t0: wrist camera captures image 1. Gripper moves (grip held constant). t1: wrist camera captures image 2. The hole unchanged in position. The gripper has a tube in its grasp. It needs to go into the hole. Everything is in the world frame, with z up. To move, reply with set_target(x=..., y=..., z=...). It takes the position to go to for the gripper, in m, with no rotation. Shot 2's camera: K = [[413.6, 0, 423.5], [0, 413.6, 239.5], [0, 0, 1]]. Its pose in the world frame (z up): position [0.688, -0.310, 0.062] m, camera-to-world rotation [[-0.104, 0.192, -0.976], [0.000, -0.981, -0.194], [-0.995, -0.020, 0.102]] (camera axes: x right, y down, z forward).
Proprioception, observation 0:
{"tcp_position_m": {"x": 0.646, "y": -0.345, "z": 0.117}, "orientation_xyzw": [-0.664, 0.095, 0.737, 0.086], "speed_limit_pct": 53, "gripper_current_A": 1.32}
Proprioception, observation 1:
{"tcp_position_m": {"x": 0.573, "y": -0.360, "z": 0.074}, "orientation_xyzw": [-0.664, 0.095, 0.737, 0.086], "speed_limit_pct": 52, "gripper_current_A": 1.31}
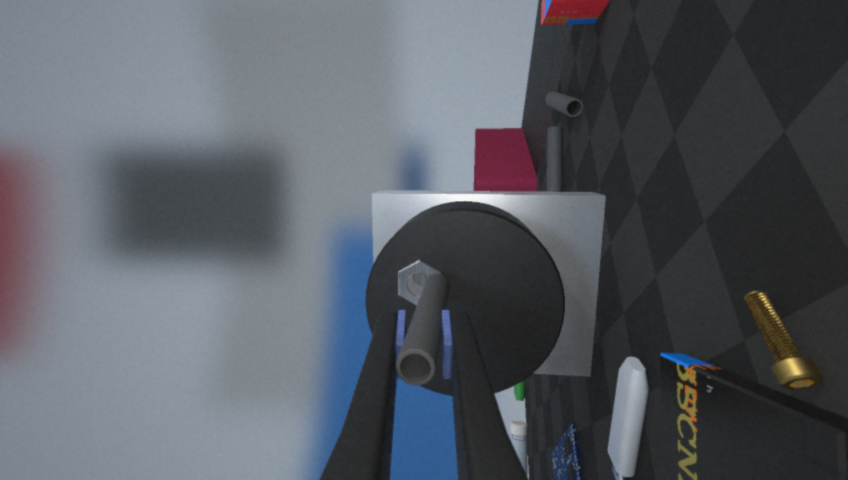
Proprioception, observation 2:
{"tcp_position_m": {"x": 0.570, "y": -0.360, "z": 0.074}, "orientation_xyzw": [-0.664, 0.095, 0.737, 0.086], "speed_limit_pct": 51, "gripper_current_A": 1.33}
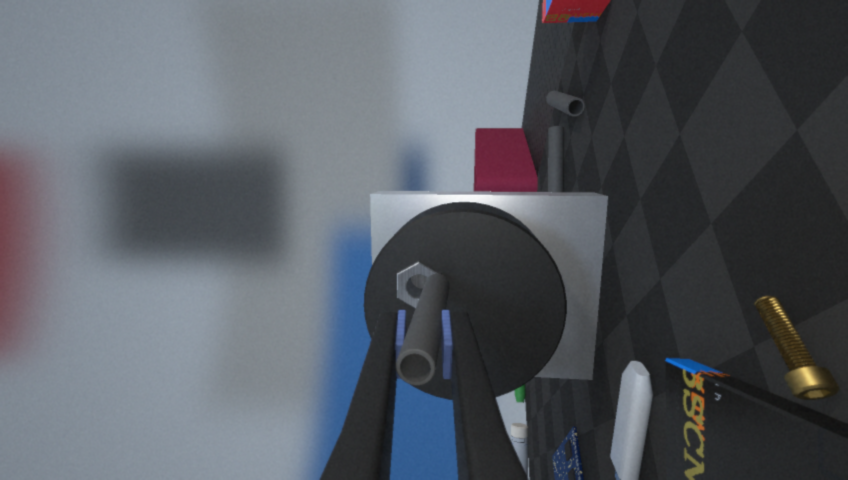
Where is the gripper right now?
{"x": 0.570, "y": -0.360, "z": 0.074}
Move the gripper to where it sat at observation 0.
set_target(x=0.646, y=-0.345, z=0.117)
